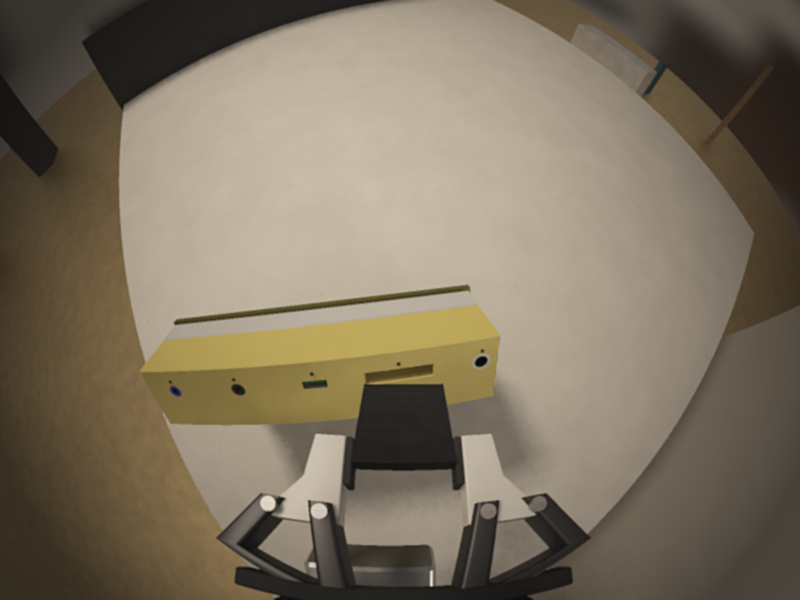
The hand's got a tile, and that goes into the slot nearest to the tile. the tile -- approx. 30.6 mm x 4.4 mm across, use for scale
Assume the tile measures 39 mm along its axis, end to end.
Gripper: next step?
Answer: Tilt the tile's rear end 7 degrees right and 6 degrees farther from the camera, pivoting on its leading end. Turn it 4 degrees counterclockwise, as seen from its rear end. Move the tile 13.8 mm farther from the camera. Then guide it straight in.
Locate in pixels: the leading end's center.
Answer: (403, 388)
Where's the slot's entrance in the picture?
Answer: (399, 374)
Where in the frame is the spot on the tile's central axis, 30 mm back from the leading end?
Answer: (403, 444)
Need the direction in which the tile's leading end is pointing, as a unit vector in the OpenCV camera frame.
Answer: [0.00, -0.34, 0.94]
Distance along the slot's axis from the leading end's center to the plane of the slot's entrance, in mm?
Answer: 25.1 mm
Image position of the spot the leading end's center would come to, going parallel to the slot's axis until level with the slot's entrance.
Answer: (395, 351)
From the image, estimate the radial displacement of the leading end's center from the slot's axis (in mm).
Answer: 13.8 mm
